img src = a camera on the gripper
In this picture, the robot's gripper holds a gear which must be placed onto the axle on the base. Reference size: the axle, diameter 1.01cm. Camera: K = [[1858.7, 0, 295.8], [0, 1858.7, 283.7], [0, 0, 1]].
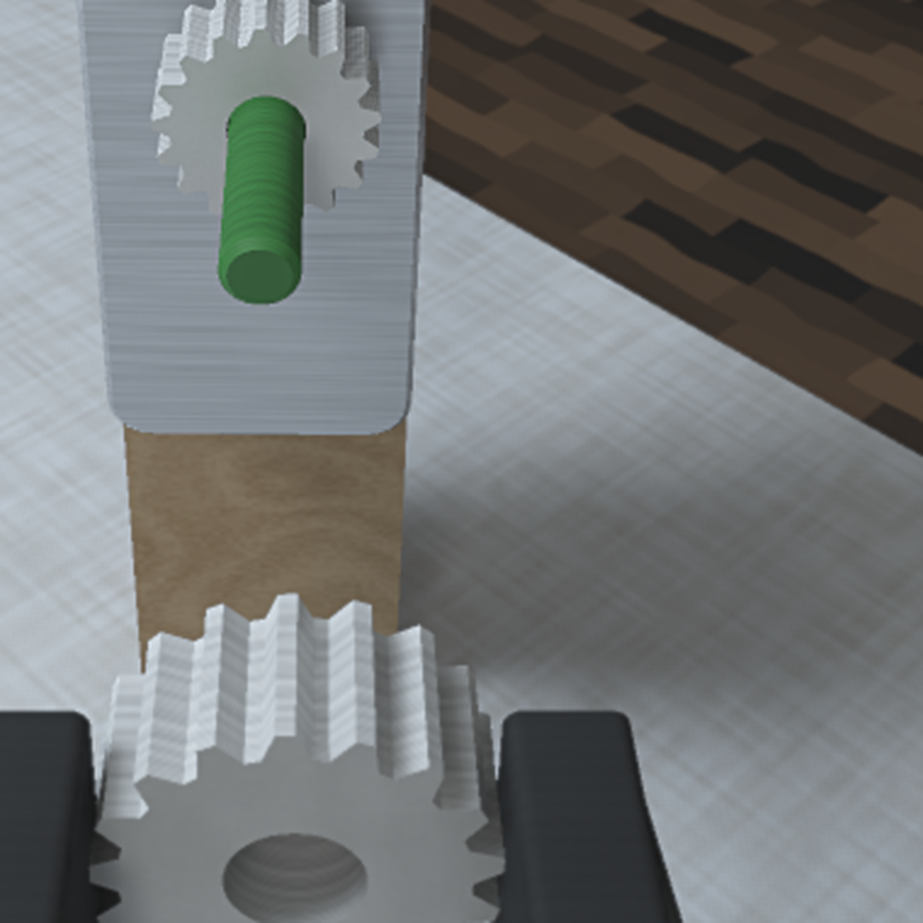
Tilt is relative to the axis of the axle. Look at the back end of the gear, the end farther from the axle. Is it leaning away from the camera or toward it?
Toward it

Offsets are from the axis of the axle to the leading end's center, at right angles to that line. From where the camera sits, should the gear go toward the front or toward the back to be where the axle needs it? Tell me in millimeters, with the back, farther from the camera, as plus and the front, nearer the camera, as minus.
+14 mm
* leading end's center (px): (297, 737)
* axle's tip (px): (259, 276)
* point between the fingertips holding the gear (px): (296, 809)
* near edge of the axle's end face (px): (260, 249)
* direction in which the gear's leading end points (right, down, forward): [0.01, -0.55, 0.83]
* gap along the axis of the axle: 81 mm
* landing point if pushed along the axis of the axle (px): (305, 177)
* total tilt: 3°
